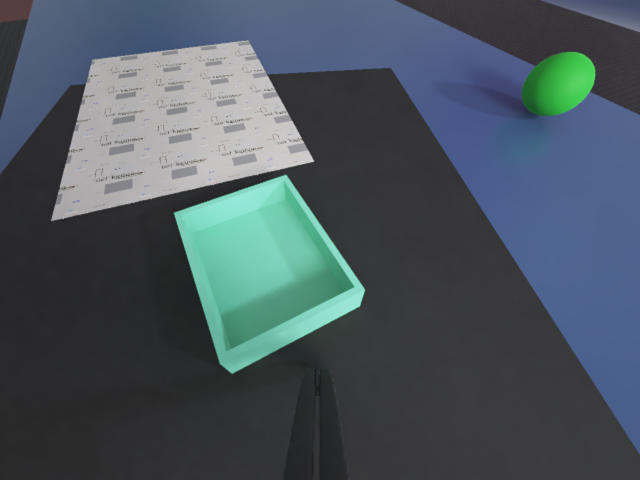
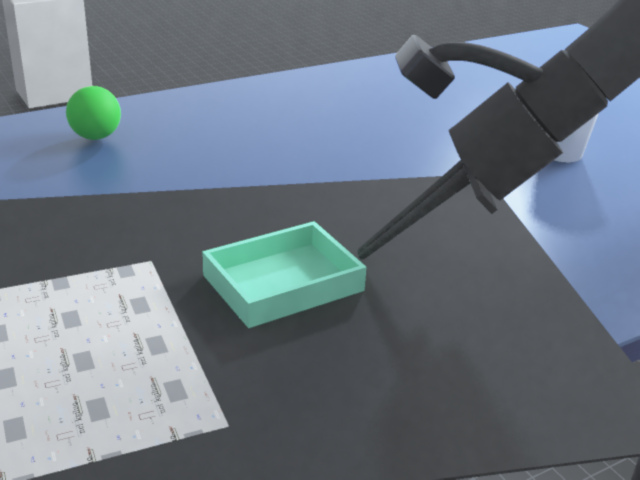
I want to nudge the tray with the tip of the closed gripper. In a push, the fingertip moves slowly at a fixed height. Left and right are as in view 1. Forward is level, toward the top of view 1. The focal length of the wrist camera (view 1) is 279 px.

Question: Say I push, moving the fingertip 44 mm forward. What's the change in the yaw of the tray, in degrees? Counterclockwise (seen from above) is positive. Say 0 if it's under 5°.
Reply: 11

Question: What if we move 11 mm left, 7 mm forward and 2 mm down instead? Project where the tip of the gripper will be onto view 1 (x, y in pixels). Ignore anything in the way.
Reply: [297, 359]

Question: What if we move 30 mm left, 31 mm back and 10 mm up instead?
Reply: [247, 446]

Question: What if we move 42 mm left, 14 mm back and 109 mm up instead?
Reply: [84, 334]

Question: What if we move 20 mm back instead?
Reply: [317, 417]
